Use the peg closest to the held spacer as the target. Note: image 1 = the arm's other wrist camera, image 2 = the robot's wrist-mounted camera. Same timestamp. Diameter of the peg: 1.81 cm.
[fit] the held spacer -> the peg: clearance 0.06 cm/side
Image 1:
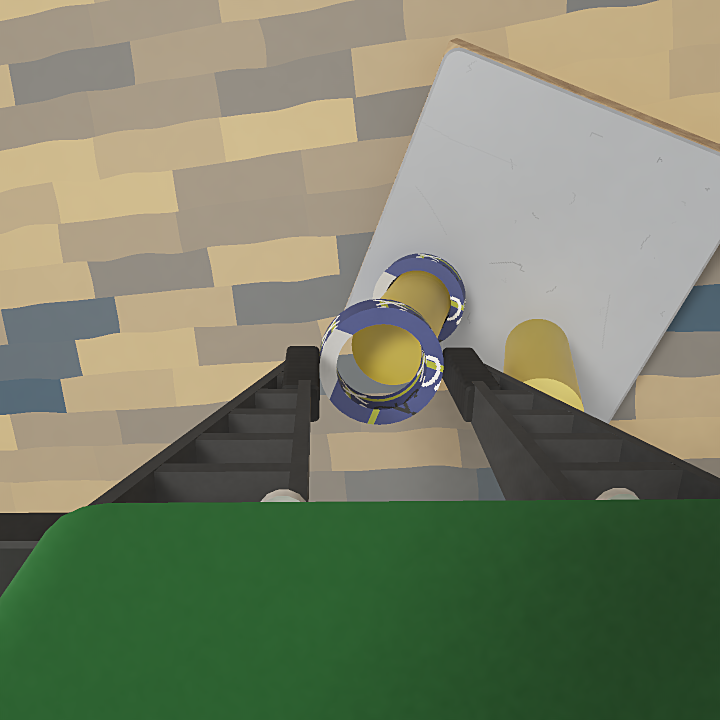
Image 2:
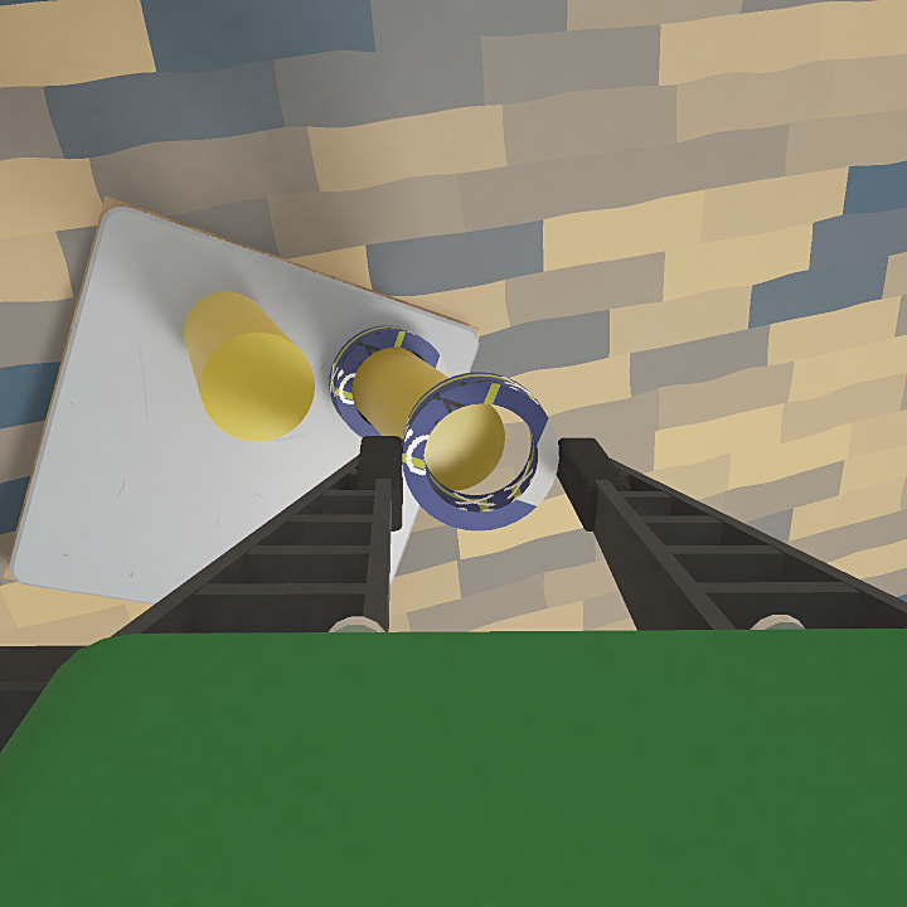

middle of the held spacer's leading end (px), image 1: (378, 356)
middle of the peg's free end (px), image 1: (390, 347)
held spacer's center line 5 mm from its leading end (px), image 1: (380, 363)
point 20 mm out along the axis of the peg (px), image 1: (371, 378)
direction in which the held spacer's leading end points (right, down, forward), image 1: [-0.06, -0.33, 0.94]
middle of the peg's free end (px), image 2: (459, 443)
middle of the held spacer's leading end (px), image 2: (477, 444)
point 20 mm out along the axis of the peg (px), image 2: (504, 481)
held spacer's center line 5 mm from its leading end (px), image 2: (479, 453)
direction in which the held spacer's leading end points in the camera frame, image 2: [-0.06, -0.33, 0.94]
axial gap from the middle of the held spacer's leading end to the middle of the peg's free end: 3.9 mm
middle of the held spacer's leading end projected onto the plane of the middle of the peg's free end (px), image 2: (469, 438)
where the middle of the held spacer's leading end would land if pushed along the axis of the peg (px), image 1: (382, 350)
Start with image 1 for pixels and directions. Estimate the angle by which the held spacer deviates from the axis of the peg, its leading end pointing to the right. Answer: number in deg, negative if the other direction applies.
-17
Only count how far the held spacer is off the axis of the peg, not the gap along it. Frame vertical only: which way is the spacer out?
Toward the bottom
